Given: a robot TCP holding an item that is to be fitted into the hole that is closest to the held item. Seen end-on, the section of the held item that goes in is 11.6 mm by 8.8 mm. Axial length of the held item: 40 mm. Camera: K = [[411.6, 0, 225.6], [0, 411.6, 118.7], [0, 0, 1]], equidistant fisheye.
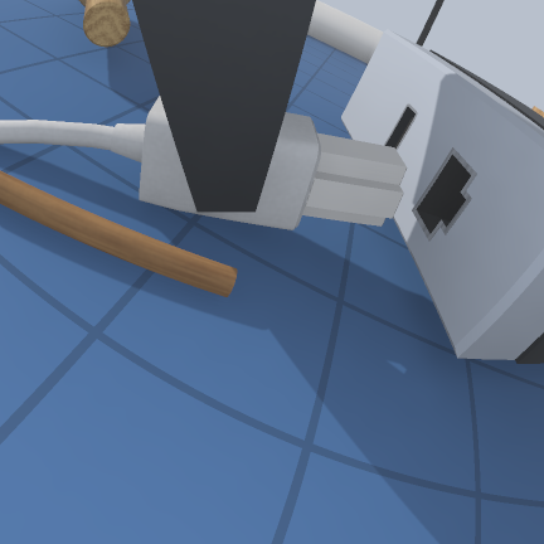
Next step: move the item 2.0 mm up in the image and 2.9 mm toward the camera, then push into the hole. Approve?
Not yet. Swing the item's rear end 9° up in the image and 7° toward the camera, pivoting on its tip. Then make that move, and guide it straight in.
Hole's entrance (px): (442, 193)
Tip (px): (389, 187)
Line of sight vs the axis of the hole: 51°
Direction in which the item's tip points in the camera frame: [0.98, 0.18, 0.01]
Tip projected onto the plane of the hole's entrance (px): (429, 201)
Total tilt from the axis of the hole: 12°
